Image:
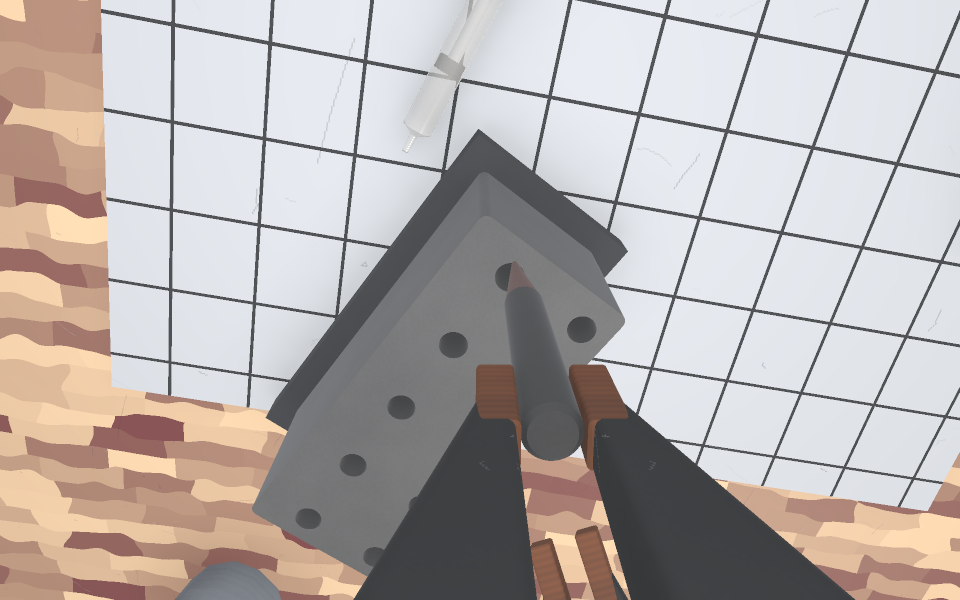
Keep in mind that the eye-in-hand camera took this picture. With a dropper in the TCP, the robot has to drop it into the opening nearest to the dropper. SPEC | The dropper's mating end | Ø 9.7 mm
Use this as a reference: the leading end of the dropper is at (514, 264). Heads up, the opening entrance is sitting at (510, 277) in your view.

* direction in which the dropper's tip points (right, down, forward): [0.00, -0.27, 0.96]
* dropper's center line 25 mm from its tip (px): (518, 282)
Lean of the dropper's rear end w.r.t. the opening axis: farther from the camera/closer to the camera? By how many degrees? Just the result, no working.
6 deg closer
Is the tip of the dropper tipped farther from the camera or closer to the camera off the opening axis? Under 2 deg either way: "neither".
farther
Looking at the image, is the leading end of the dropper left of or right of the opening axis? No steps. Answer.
right
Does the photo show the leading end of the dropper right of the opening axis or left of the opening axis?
right
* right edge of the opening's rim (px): (525, 275)
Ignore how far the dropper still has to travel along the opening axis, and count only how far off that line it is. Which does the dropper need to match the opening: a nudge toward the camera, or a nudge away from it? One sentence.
It needs a nudge away from the camera.
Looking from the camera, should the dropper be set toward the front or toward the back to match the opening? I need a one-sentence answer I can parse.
It should be set toward the back.
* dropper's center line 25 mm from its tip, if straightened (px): (519, 292)
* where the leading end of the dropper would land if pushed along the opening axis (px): (513, 254)
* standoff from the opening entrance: 10 mm
